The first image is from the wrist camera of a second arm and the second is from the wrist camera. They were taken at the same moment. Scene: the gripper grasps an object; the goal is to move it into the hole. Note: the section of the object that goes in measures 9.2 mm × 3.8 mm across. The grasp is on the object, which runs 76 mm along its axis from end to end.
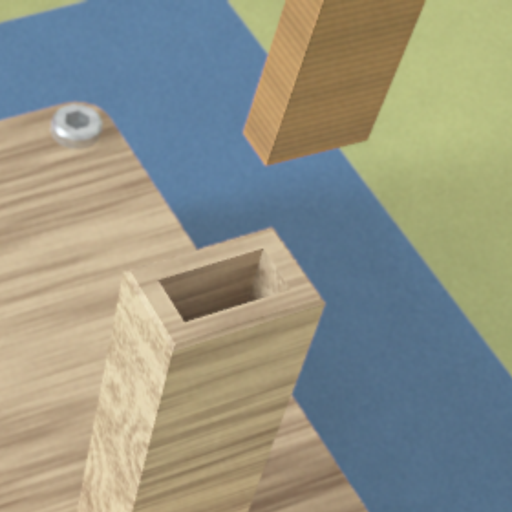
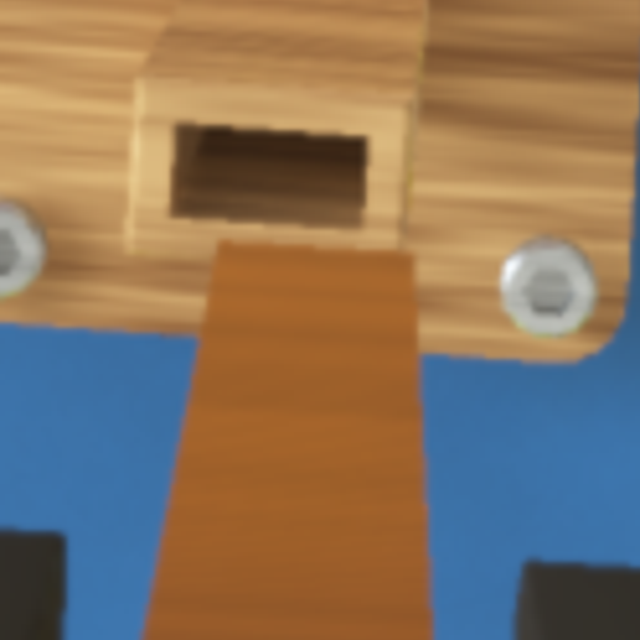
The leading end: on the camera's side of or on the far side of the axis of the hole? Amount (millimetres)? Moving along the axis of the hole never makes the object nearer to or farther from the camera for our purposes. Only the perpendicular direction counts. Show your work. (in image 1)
Image 1: leading end at (305, 136), hole at (224, 284)
Image 2: leading end at (313, 286), hole at (268, 177)
Let g be the gap along the axis, d the offset away from image 1's camera, and s the offset to the right in image 1
s ≈ 2.9 mm
In image 1 it looks 12.7 mm out along the axis: 0.67 g + 0.74 d - 0.01 s = 12.7
In image 2 it looks 4.1 mm out along the axis: 0.28 g - 0.86 d + 0.44 s = 4.1
Solving: g = 16.6 mm, d = 2.1 mm
Final answer: far side, 2.1 mm

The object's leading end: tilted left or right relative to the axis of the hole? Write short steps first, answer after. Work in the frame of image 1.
Leading end at (305, 136)
10 mm back along its center line: (342, 35)
If it were straight, that would be at (336, 35)
The difference has a component of 5.8 px right
At about 13.84 px/mm, that's 5.8 / 13.84 = 0.4 mm
Its rear end leans asin(0.4 / 10) = 2° that way, so its leading end points left
Final answer: left

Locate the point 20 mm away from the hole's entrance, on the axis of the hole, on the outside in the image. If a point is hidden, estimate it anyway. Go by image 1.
(273, 112)

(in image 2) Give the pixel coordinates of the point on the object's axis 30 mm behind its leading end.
(293, 572)

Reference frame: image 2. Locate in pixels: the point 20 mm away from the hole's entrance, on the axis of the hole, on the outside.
(231, 298)

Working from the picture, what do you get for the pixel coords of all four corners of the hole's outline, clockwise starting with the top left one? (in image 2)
(174, 121), (369, 135), (363, 232), (168, 218)

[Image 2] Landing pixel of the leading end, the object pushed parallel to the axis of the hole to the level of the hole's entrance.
(334, 187)

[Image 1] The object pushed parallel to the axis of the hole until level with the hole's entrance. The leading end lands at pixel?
(262, 276)

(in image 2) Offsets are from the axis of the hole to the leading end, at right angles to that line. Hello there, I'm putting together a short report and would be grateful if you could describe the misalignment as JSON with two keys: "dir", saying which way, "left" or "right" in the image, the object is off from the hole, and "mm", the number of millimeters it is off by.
{"dir": "right", "mm": 3.6}

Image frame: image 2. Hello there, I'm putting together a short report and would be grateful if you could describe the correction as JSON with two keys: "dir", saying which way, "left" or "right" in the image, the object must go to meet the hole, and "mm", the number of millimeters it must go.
{"dir": "left", "mm": 3.6}
